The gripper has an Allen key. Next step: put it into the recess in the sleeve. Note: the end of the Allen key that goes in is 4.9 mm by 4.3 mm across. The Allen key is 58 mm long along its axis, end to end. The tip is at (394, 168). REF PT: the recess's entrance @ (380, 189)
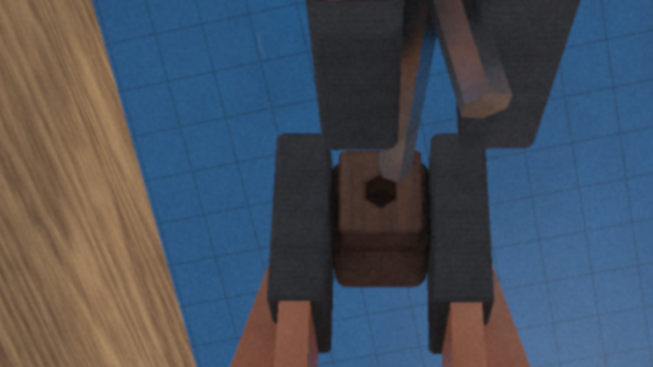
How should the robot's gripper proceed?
Tilt the Allen key's tail end 3° left, pivoting on its tip. Roll it 13° clockwise, as seen from its tail end. Move the Allen key 2.1 mm left. Then slide it straight in.
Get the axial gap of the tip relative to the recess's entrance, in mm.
8.1 mm
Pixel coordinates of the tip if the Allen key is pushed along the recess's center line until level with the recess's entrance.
(393, 189)
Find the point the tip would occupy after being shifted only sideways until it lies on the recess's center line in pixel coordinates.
(380, 168)
